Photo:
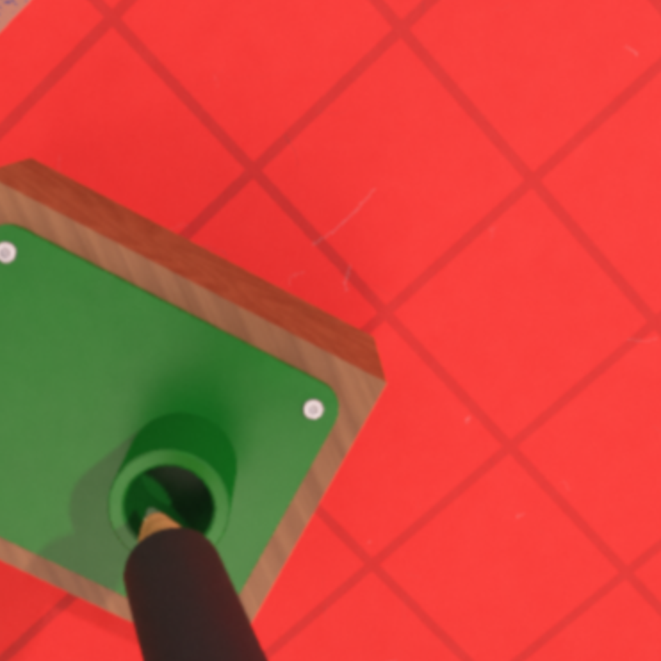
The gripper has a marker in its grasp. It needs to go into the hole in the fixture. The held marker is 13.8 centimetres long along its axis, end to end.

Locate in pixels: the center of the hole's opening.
(168, 508)
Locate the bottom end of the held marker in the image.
(151, 511)
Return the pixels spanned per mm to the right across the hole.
5.4
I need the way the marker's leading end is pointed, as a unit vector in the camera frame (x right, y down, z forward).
[-0.24, -0.27, 0.93]
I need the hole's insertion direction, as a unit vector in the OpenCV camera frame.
[-0.01, -0.27, 0.96]
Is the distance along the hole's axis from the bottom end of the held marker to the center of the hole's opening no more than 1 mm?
Yes
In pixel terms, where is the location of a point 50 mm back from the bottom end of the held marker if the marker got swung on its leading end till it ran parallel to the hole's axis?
(109, 631)
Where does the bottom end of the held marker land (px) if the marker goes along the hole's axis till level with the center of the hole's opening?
(151, 511)
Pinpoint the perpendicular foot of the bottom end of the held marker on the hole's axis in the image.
(168, 509)
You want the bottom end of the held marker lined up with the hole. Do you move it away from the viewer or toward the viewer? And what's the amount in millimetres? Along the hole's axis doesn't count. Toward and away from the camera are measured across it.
Toward, 1.4 mm
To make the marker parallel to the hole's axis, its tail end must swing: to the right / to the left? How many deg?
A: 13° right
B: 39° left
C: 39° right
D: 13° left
D
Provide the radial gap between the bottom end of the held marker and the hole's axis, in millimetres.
3.2 mm
